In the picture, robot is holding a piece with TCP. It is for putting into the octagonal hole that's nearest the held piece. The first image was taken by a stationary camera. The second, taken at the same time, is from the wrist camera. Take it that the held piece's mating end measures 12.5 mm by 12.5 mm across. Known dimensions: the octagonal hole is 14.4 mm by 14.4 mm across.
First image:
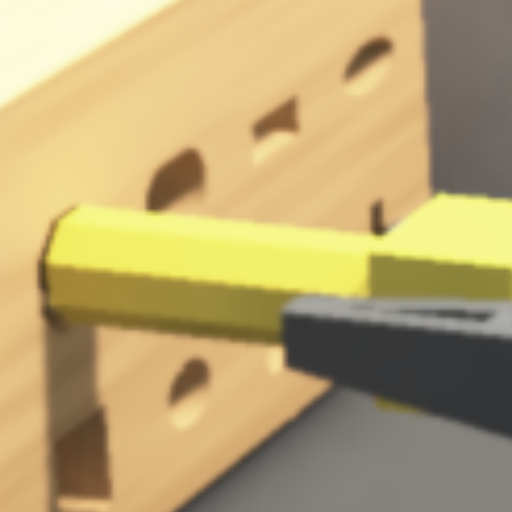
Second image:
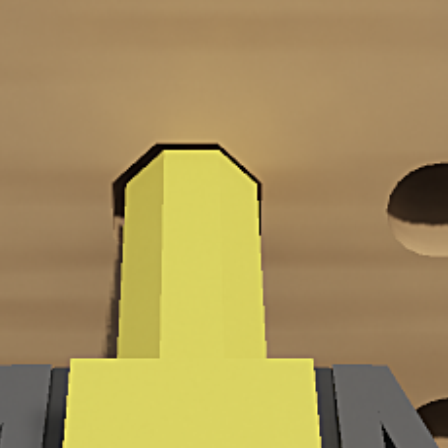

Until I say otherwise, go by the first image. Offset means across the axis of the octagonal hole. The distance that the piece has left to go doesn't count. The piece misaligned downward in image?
No
